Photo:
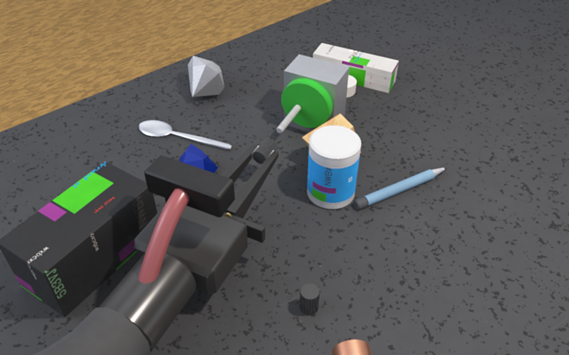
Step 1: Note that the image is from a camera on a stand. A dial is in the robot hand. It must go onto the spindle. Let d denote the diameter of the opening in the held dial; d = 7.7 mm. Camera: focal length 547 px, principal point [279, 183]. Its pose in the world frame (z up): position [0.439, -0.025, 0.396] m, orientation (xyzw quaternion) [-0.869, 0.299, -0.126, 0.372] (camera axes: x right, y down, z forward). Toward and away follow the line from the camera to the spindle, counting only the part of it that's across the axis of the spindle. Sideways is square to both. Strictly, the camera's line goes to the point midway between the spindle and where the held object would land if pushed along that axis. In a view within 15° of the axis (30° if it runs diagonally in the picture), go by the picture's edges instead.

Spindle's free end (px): [279, 130]
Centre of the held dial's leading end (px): [270, 144]
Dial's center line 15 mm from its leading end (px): [263, 152]
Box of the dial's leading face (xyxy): [264, 138, 277, 150]
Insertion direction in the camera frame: [0.45, -0.62, 0.65]
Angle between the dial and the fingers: 4 degrees
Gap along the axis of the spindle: 25 mm
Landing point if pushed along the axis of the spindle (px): [281, 130]
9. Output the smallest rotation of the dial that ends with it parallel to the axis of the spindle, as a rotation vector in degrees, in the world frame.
[-1, 1, 2]
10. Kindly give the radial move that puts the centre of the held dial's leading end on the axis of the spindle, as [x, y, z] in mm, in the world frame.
[-1.2, 2.6, -1.2]
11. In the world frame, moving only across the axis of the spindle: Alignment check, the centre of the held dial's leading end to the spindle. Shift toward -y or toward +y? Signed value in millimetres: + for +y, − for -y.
3
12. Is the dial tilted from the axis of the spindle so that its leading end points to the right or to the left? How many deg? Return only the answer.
Right, 1 degree
